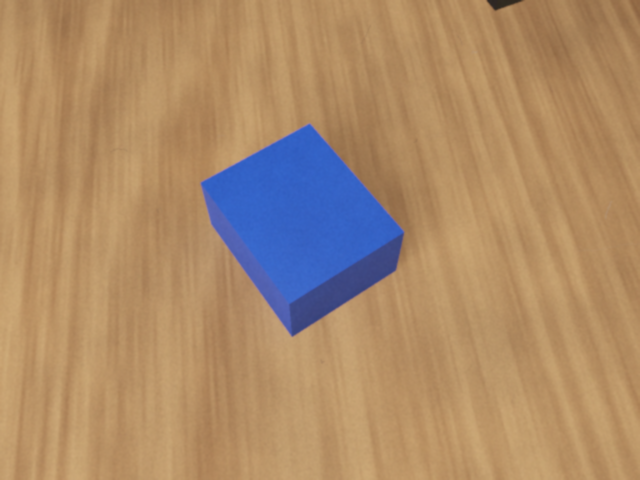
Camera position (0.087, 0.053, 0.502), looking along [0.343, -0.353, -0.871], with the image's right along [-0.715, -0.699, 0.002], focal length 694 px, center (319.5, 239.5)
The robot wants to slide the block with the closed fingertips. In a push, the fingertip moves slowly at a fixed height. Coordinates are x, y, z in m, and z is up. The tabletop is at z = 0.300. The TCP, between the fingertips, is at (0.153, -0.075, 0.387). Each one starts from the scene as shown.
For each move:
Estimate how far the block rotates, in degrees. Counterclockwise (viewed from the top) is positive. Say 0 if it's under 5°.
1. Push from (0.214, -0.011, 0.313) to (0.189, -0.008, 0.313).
17
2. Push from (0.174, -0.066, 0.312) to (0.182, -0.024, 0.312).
21
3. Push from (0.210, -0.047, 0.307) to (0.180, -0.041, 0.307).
-19
